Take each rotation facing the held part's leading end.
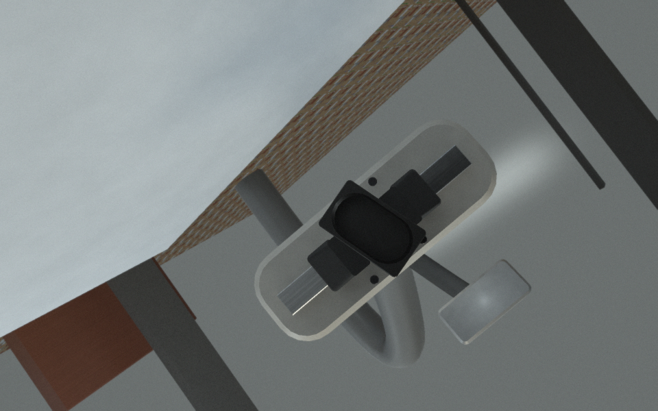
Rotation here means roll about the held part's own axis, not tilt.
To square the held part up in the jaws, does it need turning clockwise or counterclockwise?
Clockwise
